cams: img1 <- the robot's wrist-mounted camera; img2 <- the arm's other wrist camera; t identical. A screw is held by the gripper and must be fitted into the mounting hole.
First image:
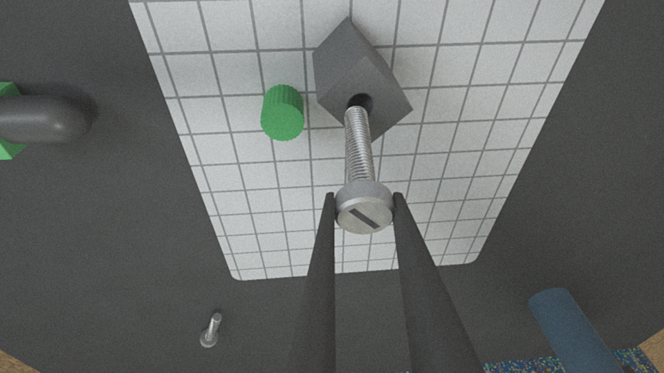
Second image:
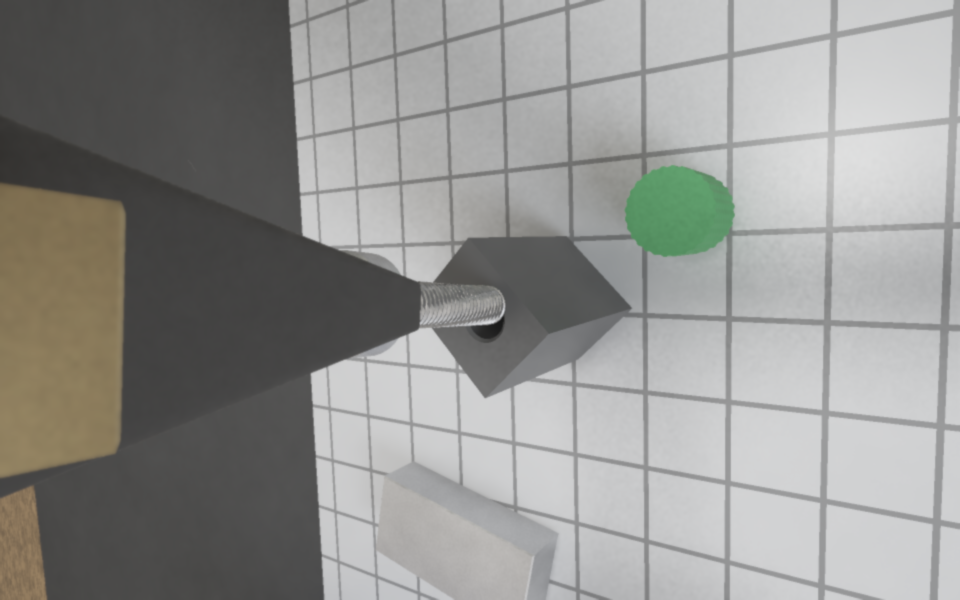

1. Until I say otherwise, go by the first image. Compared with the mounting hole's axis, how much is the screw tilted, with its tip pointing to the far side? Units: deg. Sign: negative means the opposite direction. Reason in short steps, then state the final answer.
If it were straight, the screw would be seen about 30° from end-on
It's seen about 35° from end-on
Its back end leans 35 - 30 = 5° to the far side, so its tip points to the near side
Answer: -5

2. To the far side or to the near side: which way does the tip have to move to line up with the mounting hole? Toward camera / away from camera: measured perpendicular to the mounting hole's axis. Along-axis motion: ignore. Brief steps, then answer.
The first image: tip at (355, 115), mounting hole at (361, 106)
The second image: tip at (488, 305), mounting hole at (483, 318)
Let g be the gap along the axis, d the offset away from the first image's camera, and s the offset to the right in the first image
s ≈ -3.8 mm
In the first image it looks 3.2 mm out along the axis: 0.49 g + 0.87 d + 0.02 s = 3.2
In the second image it looks -3.6 mm across the axis (down is positive): -1.0 d + 0.09 s = -3.6
Solving: g = 0.9 mm, d = 3.3 mm
Answer: near side

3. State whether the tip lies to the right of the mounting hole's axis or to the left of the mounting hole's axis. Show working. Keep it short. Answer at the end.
Tip at (355, 115), mounting hole at (361, 106)
Gap along the axis ≈ 0.9 mm
Pushed straight in, it lands at (355, 114)
Its miss has a component of 7.5 px left
Scale that way ≈ 1.98 px/mm
Offset = 7.5 / 1.98 = 3.8 mm
Answer: left

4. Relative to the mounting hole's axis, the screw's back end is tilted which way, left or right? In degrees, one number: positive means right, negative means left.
-6
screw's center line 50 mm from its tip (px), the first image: (362, 187)
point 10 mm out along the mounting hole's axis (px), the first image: (364, 116)
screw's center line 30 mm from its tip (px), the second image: (434, 304)
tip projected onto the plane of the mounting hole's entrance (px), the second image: (490, 304)
